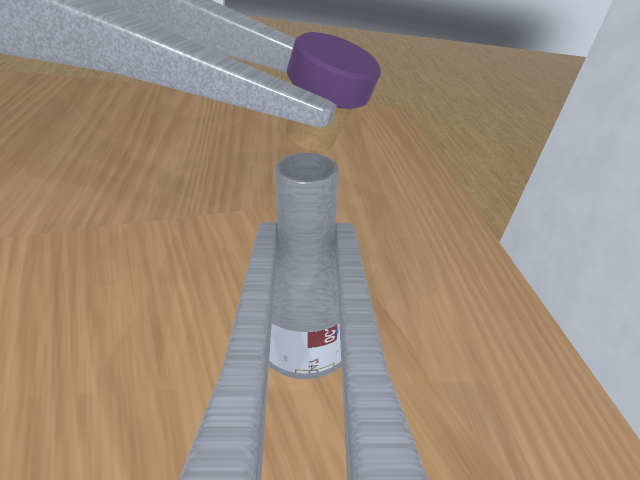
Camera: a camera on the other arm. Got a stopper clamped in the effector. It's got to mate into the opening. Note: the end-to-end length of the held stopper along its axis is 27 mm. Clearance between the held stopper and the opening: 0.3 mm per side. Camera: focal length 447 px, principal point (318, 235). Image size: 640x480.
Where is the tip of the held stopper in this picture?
(309, 136)

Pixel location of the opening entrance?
(306, 166)

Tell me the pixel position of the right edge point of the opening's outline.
(334, 167)

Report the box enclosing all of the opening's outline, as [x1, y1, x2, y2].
[278, 154, 334, 180]

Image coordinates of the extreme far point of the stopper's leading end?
(310, 124)

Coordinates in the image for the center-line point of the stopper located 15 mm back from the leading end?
(325, 93)

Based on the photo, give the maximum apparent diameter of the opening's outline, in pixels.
56

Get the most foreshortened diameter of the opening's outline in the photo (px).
27

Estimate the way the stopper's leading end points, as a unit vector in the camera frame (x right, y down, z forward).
[-0.31, 0.69, 0.65]

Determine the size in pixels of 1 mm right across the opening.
3.0

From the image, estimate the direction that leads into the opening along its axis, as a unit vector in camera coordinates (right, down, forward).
[-0.02, 0.80, 0.60]

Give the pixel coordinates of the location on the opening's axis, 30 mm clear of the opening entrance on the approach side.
(307, 74)

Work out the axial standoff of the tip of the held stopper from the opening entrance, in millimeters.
12

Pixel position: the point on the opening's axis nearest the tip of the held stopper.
(307, 134)

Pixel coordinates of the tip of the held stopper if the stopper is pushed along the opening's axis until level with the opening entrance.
(309, 169)

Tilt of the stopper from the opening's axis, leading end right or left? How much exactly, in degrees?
17 degrees left

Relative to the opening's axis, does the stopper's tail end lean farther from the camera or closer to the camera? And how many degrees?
6 degrees closer

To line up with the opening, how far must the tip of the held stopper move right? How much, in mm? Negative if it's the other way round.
-1

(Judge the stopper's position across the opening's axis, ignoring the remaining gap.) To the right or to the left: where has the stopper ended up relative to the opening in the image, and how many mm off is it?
To the right, 1 mm

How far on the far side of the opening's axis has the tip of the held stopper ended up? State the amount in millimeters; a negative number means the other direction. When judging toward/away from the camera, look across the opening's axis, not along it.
-2
